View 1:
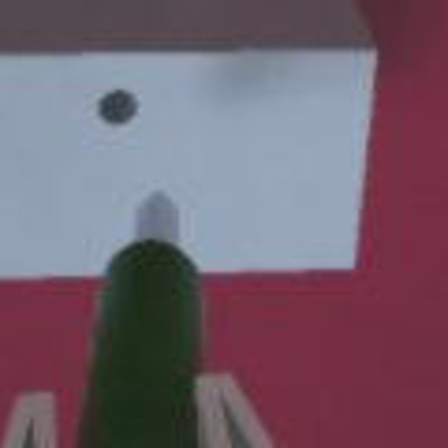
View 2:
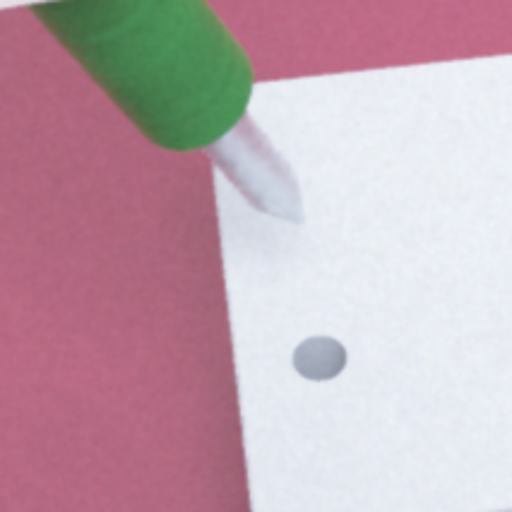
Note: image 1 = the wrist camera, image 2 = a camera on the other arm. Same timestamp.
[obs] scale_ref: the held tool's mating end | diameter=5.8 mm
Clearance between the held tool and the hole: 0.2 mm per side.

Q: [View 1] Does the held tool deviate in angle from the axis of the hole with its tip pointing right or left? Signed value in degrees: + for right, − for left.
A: +6
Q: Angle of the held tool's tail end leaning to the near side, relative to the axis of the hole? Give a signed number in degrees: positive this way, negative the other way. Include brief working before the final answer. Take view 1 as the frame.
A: If it were straight, the held tool would be seen about 40° from end-on
It's seen about 21° from end-on
Its tail end leans 40 - 21 = 19° to the near side, so its tip points to the far side
Final answer: +19
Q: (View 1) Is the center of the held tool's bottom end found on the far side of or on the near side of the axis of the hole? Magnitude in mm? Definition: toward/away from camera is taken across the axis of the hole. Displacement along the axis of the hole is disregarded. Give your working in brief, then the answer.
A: View 1: tip at (160, 192), hole at (117, 107)
View 2: tip at (301, 222), hole at (319, 358)
Let g be the gap along the axis, d the offset away from view 1's camera, and s the offset to the right in view 1
s ≈ 4.0 mm
In view 1 it looks 11.7 mm out along the axis: 0.6 g + 0.8 d - 0.01 s = 11.7
In view 2 it looks -0.3 mm across the axis (right is positive): 0.98 d - 0.21 s = -0.3
Solving: g = 18.8 mm, d = 0.6 mm
Final answer: 0.6 mm to the far side
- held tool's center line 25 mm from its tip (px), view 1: (153, 275)
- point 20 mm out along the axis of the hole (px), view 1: (131, 199)
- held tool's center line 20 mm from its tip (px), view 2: (229, 136)
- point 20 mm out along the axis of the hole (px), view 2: (306, 247)
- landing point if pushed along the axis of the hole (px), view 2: (313, 328)
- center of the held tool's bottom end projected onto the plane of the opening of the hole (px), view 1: (144, 106)
